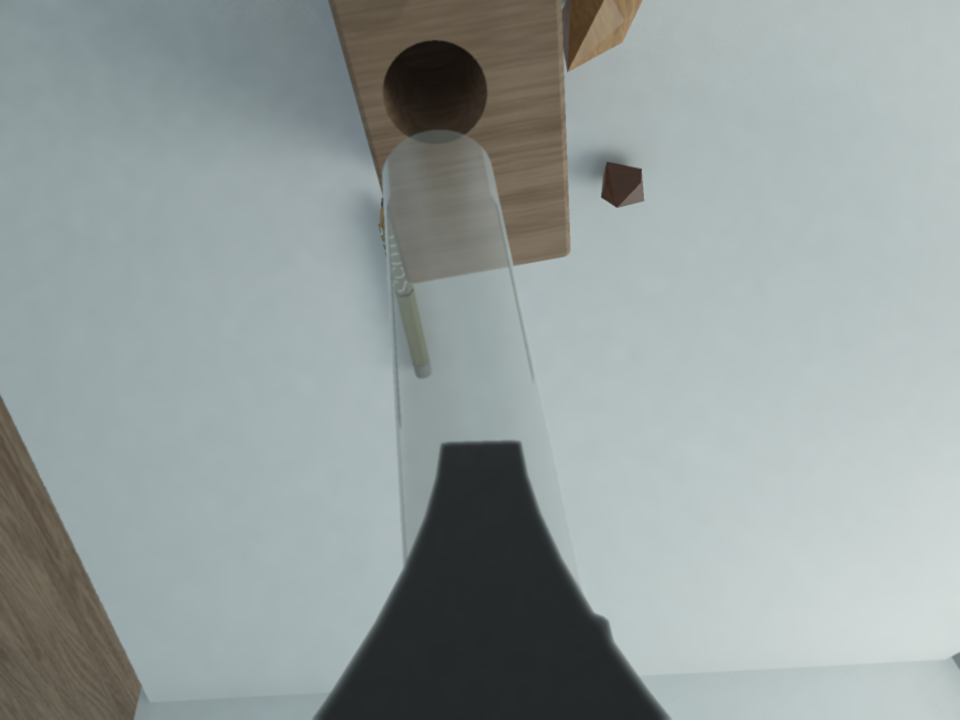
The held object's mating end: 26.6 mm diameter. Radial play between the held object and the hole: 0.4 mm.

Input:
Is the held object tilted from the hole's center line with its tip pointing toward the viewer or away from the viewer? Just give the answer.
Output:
toward
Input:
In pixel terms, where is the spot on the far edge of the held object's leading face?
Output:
(443, 213)
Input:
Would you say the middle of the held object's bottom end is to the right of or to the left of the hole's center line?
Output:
left
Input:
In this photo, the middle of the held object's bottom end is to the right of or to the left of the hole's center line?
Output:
left
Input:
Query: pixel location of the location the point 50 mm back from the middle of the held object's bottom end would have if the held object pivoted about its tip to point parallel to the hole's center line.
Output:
(455, 313)
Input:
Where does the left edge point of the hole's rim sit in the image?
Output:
(383, 101)
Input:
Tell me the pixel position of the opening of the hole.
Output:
(435, 95)
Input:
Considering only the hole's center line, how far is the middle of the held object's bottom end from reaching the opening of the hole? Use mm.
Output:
25.7 mm
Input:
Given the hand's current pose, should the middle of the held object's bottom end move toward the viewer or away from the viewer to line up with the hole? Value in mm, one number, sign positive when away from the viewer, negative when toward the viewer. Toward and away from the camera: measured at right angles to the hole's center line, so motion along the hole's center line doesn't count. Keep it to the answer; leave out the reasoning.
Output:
-8.3
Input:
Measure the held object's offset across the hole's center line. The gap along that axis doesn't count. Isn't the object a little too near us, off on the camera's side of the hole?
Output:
No
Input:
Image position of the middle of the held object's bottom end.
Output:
(437, 175)
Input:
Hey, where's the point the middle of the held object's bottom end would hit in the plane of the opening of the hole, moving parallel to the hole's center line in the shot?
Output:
(431, 126)
